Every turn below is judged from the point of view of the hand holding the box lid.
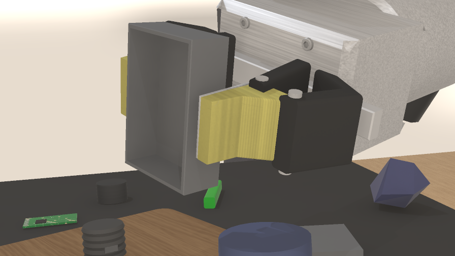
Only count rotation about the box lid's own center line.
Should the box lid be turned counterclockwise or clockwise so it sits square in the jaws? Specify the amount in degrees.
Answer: 6° counterclockwise
